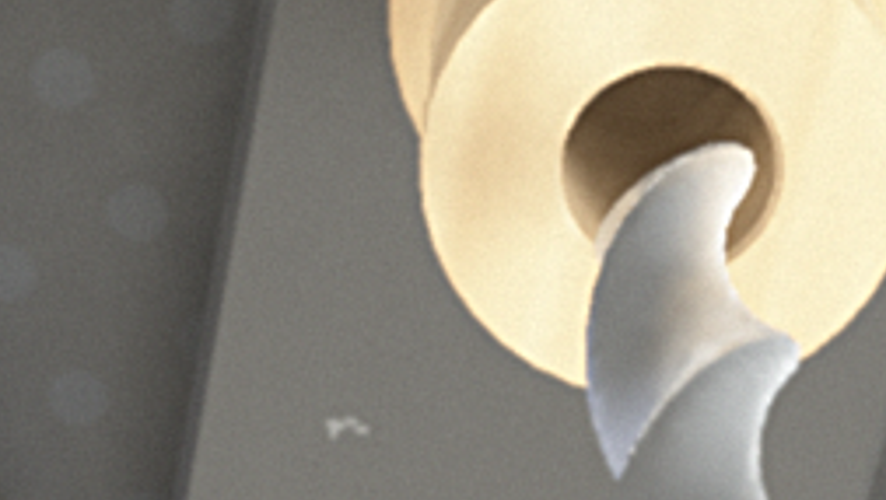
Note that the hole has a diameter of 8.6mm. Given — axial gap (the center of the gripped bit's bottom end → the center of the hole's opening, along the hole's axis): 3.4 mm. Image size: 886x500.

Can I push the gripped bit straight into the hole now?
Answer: Yes. It's lined up and straight, so guide it straight in.
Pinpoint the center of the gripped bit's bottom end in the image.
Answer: (673, 207)
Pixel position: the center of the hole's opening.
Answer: (668, 172)
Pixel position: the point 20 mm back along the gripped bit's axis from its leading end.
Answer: (699, 421)
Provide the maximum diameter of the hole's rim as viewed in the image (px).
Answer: 217 px
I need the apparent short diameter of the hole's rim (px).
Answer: 204 px
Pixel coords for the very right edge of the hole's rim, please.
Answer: (775, 156)
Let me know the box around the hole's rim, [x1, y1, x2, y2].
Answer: [560, 67, 775, 273]
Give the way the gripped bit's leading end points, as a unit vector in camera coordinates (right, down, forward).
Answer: [0.00, -0.48, 0.88]
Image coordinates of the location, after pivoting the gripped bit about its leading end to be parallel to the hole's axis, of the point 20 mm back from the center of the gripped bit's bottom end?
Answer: (702, 421)
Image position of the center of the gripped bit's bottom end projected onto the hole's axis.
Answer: (672, 202)
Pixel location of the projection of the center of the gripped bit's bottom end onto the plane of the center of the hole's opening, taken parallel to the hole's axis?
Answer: (669, 177)
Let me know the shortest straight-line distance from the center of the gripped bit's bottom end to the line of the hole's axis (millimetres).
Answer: 0.2 mm
